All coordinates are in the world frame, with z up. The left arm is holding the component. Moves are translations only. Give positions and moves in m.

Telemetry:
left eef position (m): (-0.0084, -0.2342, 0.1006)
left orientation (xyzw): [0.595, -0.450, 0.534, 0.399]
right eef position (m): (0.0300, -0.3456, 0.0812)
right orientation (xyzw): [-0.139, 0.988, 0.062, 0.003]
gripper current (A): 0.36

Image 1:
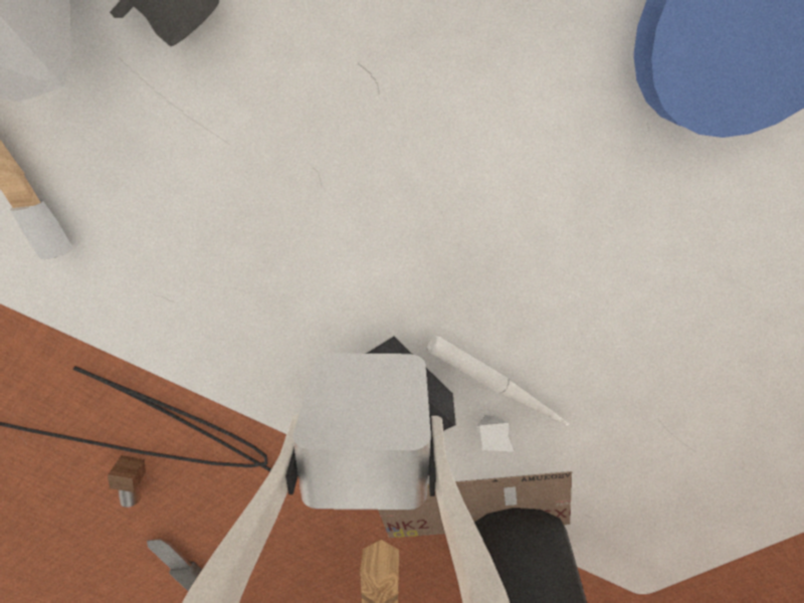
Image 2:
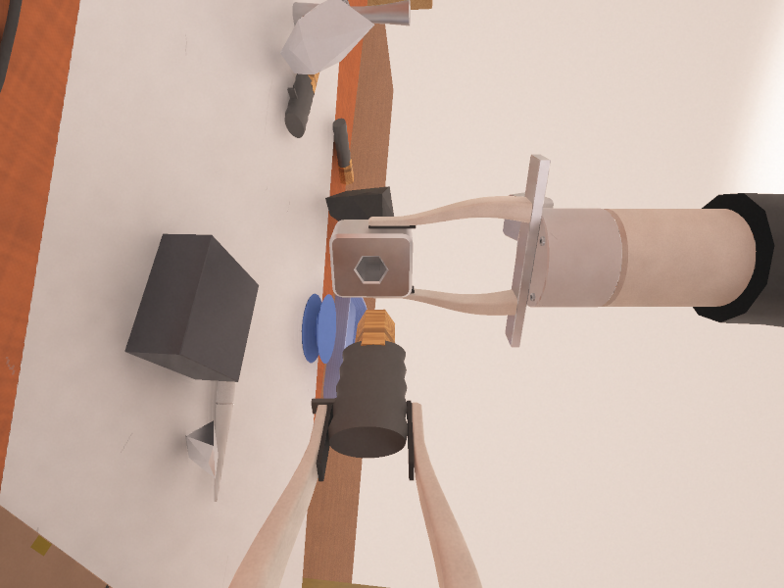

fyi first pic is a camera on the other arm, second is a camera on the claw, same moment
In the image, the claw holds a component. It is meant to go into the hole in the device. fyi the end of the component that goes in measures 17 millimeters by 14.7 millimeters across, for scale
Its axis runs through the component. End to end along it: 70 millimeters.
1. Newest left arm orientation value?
[0.595, -0.450, 0.534, 0.399]
